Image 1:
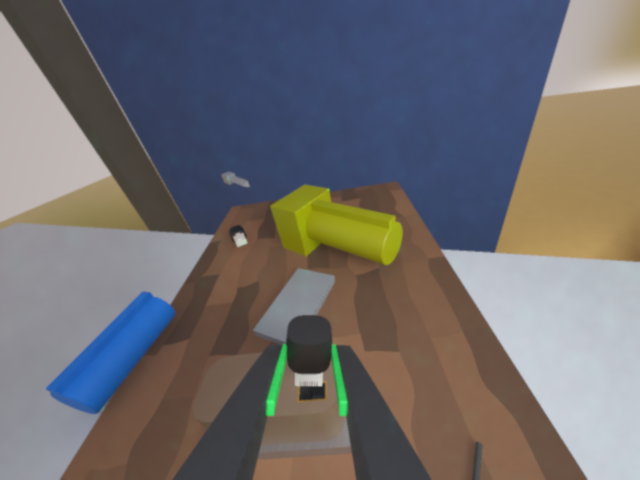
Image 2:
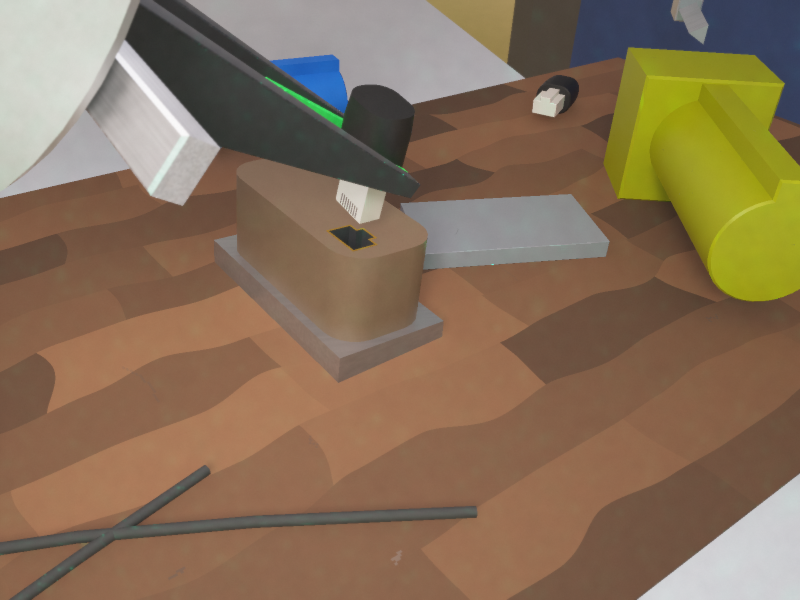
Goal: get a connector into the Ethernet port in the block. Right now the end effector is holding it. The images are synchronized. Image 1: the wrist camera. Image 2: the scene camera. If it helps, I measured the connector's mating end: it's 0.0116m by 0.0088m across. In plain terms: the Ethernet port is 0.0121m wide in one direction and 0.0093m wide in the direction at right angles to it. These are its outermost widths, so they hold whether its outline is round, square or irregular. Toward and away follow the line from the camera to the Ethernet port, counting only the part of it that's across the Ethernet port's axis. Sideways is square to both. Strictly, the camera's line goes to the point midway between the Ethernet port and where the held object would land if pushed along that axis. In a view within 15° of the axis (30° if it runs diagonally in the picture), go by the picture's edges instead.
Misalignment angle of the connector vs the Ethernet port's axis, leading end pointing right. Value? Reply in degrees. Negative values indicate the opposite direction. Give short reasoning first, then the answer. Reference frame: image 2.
Leading end at (357, 209)
30 mm back along its center line: (380, 112)
If it were straight, that would be at (366, 102)
The difference has a component of 15.0 px right
At about 4.01 px/mm, that's 15.0 / 4.01 = 3.7 mm
Its tail end leans asin(3.7 / 30) = 7° that way, so its leading end points left
Answer: -7

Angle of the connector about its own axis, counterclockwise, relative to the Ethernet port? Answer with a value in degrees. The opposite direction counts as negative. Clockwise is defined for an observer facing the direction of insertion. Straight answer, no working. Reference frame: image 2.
1

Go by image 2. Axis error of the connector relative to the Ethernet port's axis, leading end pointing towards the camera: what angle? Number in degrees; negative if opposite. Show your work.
If it were straight, the connector would be seen about 64° from end-on
It's seen about 55° from end-on
Its tail end leans 64 - 55 = 9° closer to the camera, so its leading end points farther from the camera
Answer: -9

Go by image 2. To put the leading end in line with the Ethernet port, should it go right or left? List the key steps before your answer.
Leading end at (357, 209), Ethernet port at (351, 237)
Gap along the axis ≈ 8.4 mm
Pushed straight in, it lands at (354, 236)
Its miss has a component of 3.1 px right
Scale that way ≈ 3.61 px/mm
Offset = 3.1 / 3.61 = 0.9 mm
Answer: Left
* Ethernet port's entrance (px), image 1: (312, 391)
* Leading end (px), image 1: (308, 378)
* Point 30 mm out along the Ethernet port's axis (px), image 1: (298, 351)
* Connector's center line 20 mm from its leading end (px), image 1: (309, 350)
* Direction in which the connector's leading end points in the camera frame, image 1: [-0.03, 0.86, 0.51]
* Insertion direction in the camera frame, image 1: [0.17, 0.84, 0.51]
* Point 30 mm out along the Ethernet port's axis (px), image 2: (360, 134)
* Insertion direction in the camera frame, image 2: [-0.11, 0.84, 0.53]
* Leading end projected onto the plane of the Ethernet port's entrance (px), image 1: (312, 389)
